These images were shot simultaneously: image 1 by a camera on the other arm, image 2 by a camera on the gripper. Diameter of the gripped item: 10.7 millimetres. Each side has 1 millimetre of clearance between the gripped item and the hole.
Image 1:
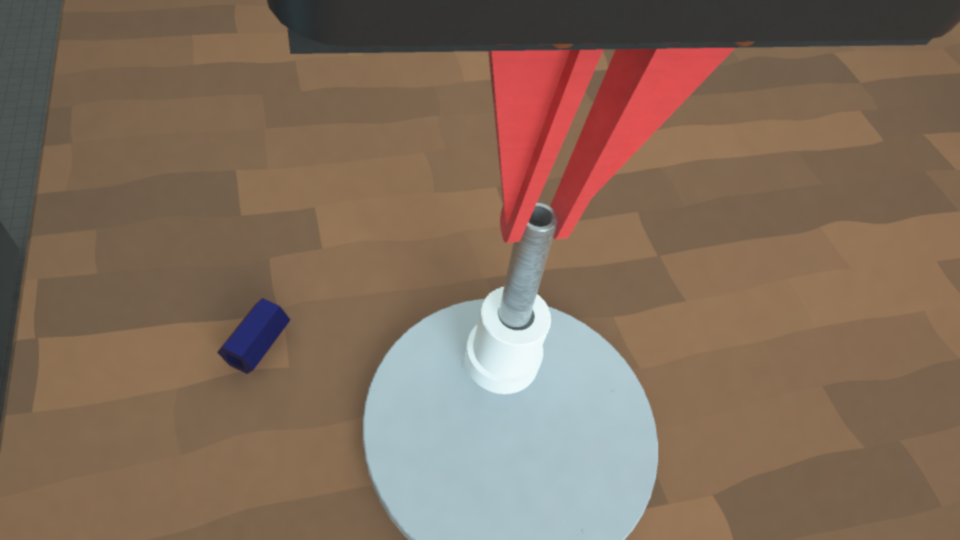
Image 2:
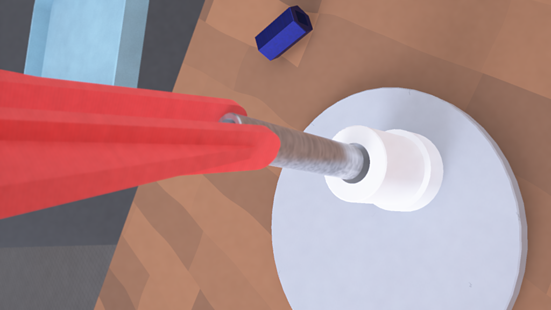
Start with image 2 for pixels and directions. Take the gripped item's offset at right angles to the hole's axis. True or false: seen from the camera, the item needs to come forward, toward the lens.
True

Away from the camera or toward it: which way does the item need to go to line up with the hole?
toward

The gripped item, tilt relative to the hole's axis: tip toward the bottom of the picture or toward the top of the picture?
down

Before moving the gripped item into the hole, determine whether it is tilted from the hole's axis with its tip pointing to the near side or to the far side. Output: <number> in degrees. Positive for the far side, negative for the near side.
-0.6

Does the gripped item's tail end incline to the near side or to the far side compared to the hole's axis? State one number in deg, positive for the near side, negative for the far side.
-0.6
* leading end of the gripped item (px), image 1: (514, 313)
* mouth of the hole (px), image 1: (516, 314)
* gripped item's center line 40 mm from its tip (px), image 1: (533, 235)
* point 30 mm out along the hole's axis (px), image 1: (533, 261)
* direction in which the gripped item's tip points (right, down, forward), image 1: [-0.09, 0.61, 0.79]
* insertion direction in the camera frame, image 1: [-0.12, 0.59, 0.80]
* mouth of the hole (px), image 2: (352, 163)
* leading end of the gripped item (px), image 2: (348, 162)
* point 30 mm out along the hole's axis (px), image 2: (285, 152)
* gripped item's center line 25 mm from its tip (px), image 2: (293, 149)
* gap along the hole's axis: 1.0 mm
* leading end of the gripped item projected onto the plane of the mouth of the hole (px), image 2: (350, 162)
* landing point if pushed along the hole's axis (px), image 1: (514, 315)
